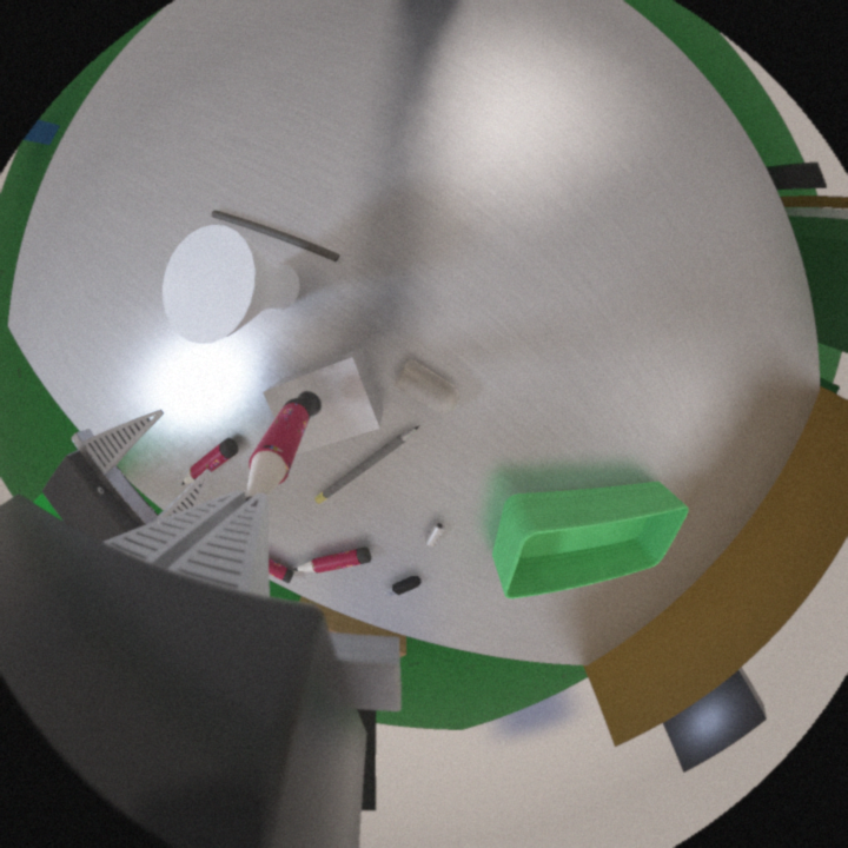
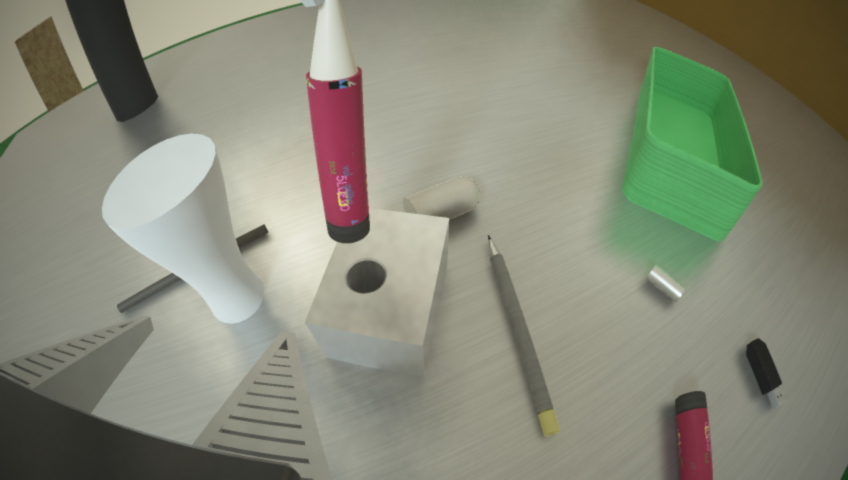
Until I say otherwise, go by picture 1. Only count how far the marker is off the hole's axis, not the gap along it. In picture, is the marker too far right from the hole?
Yes
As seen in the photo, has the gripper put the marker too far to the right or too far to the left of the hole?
It has put it too far to the right.
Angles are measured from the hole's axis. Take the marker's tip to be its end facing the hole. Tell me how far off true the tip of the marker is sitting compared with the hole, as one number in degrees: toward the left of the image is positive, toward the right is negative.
7.9°
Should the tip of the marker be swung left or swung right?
It should be swung right.
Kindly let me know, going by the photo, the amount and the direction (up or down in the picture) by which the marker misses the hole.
Up, 4.9 mm
